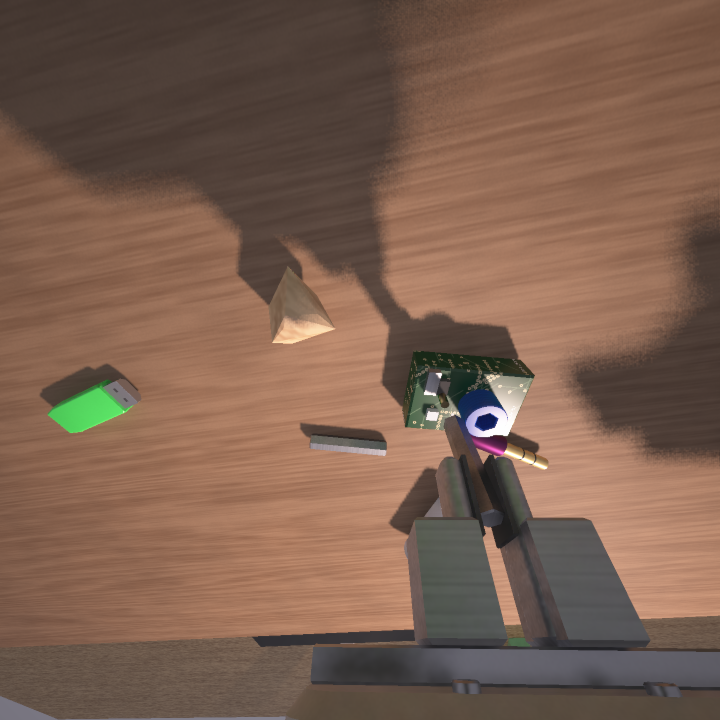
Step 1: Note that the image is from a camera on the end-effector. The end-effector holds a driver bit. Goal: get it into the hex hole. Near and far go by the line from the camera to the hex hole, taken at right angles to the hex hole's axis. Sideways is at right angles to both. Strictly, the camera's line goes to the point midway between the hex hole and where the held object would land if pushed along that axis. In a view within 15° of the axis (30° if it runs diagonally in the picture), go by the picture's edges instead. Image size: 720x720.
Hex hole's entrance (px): [486, 422]
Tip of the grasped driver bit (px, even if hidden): [452, 422]
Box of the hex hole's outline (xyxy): [476, 414, 496, 430]
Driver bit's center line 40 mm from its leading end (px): [490, 518]
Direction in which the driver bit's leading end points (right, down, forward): [0.01, -0.48, 0.87]
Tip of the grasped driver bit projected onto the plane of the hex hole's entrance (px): [452, 419]
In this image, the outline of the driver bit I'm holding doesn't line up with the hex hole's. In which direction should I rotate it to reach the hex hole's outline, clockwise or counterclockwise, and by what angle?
Clockwise, 5.8°.
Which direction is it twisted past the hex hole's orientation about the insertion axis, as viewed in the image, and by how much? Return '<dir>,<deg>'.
counterclockwise,5.8
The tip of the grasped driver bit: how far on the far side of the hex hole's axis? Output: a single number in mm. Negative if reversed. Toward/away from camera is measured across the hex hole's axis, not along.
-7.3
